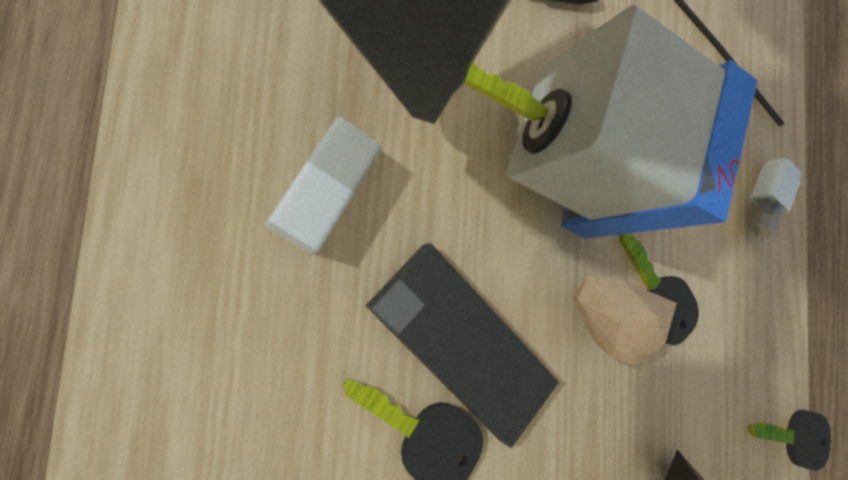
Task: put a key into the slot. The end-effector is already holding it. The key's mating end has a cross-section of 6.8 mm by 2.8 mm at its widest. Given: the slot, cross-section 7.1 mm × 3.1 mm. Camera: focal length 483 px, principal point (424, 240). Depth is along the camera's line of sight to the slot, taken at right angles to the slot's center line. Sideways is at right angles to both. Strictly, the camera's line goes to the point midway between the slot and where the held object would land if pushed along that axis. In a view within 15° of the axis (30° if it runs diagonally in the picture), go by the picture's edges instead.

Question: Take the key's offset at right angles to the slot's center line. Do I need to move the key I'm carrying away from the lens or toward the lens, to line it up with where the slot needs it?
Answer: I need to move it away from the lens.
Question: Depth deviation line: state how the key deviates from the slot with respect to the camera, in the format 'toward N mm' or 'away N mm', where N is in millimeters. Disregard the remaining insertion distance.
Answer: toward 2.6 mm
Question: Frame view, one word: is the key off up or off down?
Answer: up
